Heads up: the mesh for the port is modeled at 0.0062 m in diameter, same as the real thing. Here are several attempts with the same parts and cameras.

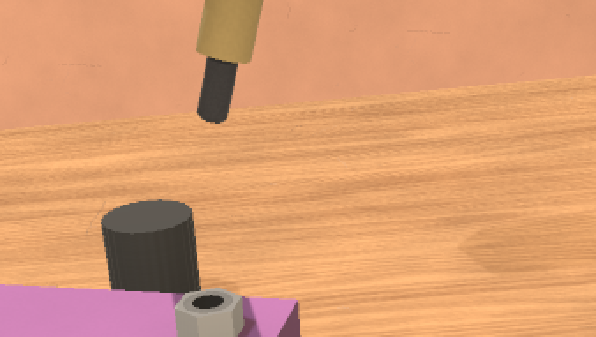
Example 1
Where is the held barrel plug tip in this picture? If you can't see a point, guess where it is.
(211, 119)
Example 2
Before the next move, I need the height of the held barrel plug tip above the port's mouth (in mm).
35 mm

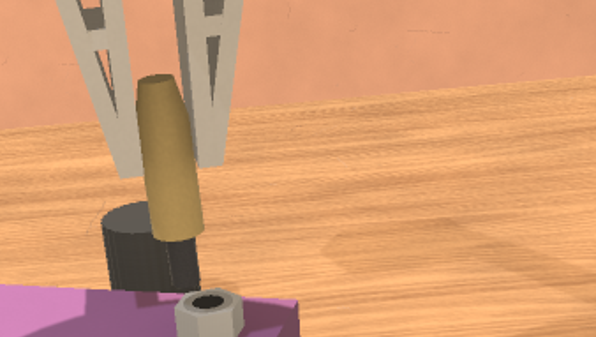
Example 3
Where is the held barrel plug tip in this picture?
(187, 285)
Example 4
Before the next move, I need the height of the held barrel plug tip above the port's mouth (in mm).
4 mm

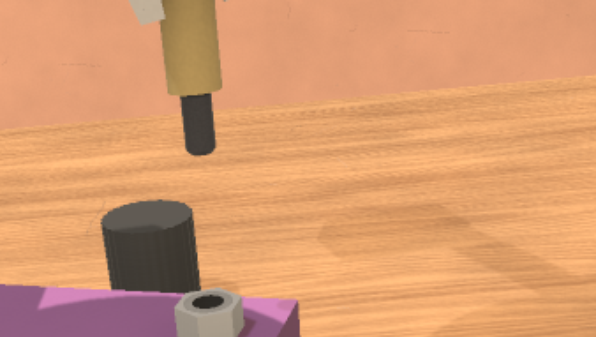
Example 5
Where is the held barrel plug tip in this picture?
(201, 153)
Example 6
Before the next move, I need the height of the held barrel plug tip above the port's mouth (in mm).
28 mm

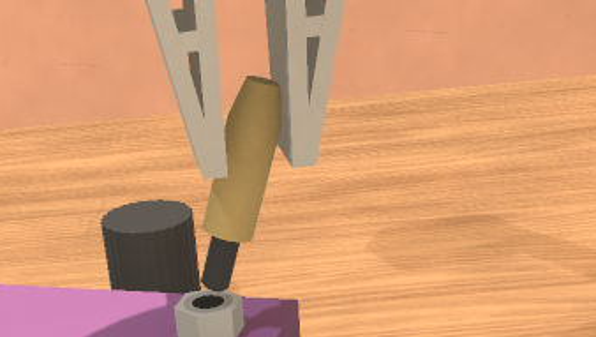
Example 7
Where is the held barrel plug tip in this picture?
(214, 287)
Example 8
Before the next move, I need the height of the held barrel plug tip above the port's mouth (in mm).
3 mm

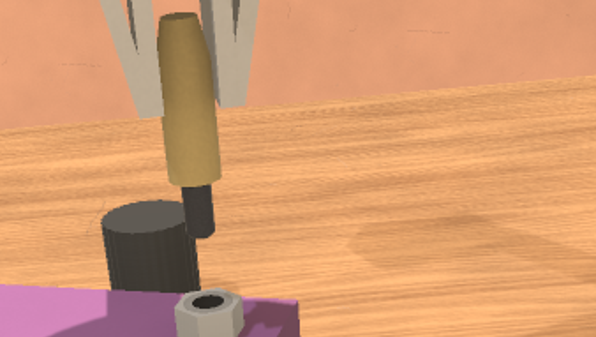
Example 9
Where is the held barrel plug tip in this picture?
(201, 235)
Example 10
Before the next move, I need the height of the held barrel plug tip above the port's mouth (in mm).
14 mm

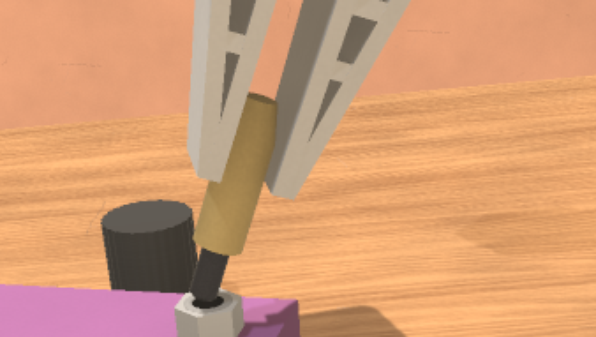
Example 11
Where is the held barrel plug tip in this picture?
(202, 297)
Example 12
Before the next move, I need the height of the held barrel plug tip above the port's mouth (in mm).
1 mm

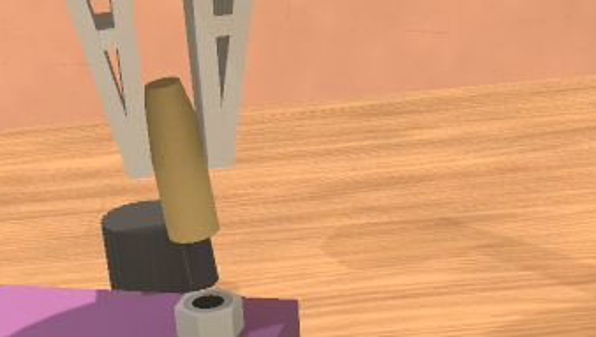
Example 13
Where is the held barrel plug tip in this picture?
(205, 284)
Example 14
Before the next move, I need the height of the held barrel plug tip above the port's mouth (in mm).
3 mm

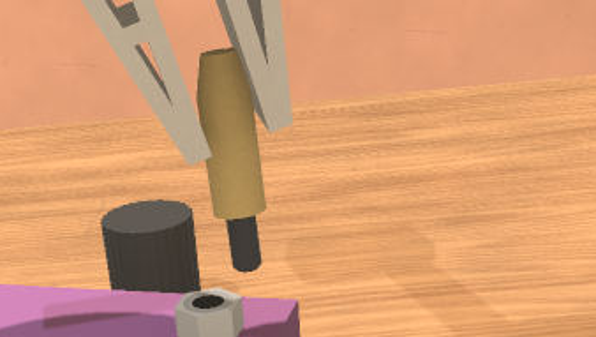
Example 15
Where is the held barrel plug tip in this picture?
(247, 268)
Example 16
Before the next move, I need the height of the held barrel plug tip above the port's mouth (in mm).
7 mm
